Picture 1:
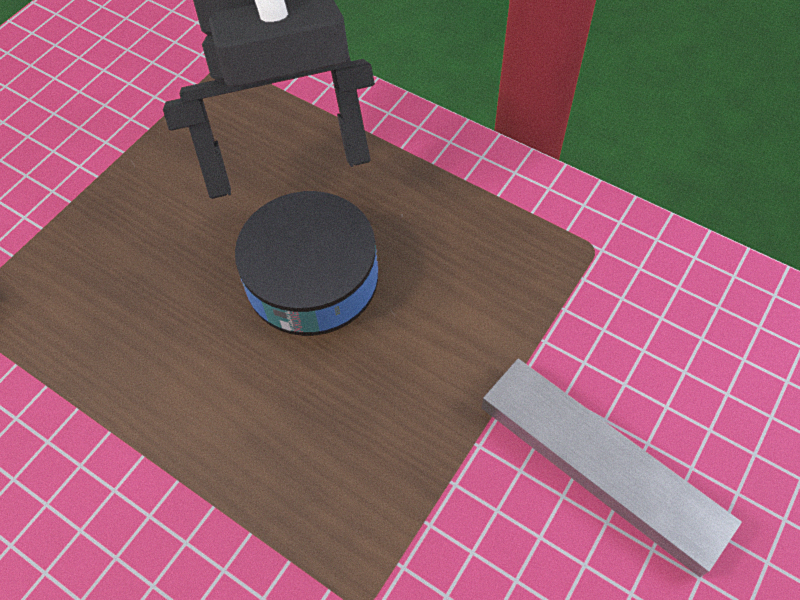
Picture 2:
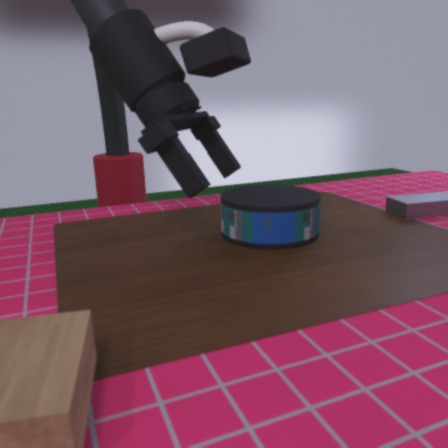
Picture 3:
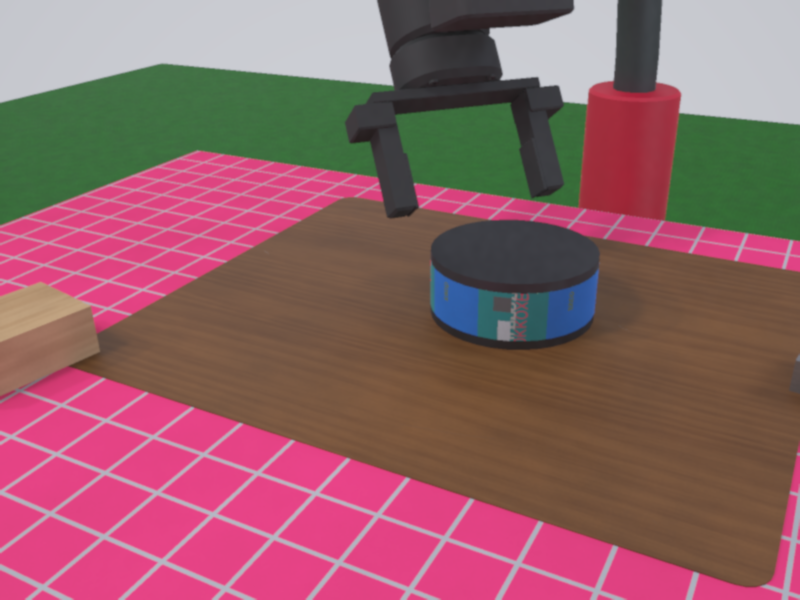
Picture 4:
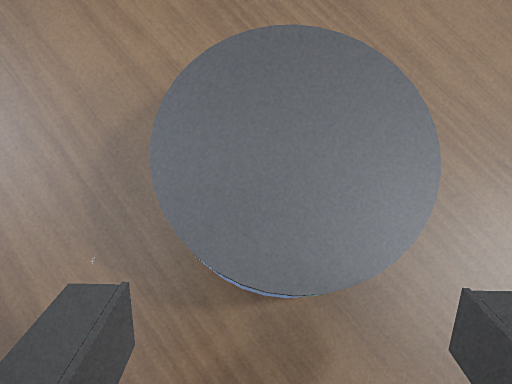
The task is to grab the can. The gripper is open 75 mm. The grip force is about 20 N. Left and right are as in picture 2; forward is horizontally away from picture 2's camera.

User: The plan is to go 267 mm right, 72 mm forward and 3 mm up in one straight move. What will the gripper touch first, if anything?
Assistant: Nothing
